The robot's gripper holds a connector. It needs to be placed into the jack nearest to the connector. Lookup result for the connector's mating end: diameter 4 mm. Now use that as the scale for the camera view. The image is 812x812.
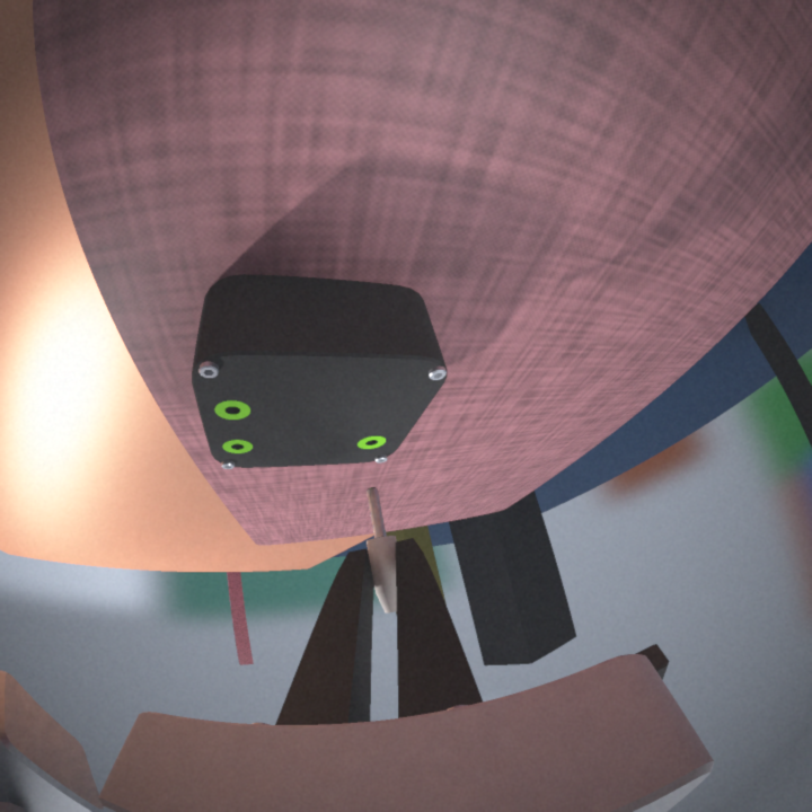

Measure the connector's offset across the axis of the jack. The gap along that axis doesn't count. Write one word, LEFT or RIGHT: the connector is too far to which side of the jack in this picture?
LEFT

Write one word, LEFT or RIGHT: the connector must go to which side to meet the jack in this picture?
RIGHT

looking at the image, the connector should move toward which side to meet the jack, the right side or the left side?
the right side
